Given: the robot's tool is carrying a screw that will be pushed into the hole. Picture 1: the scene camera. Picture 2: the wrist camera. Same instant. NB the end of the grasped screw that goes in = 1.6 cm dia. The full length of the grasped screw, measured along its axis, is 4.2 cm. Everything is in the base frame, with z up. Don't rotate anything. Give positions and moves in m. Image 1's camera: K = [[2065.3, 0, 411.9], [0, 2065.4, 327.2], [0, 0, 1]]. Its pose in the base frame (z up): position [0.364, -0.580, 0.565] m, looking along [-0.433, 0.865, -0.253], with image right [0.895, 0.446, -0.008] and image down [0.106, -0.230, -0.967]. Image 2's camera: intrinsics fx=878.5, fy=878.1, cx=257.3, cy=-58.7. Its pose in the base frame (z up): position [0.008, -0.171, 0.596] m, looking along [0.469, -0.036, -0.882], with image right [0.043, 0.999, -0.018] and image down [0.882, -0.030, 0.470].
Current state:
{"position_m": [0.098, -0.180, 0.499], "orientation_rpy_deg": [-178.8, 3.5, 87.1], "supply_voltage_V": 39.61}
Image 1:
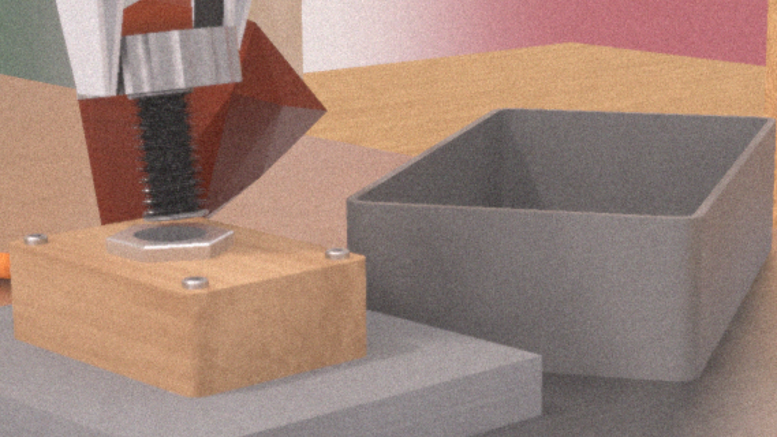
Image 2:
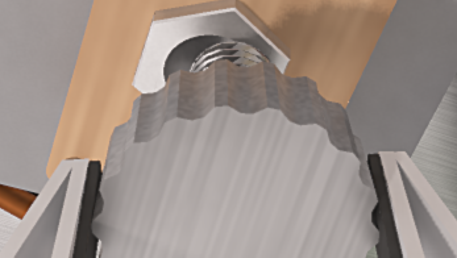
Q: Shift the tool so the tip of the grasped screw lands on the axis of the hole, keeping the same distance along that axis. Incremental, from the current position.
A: [0.001, -0.004, 0.000]

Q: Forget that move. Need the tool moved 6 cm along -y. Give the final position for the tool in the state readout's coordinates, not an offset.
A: [0.098, -0.240, 0.499]
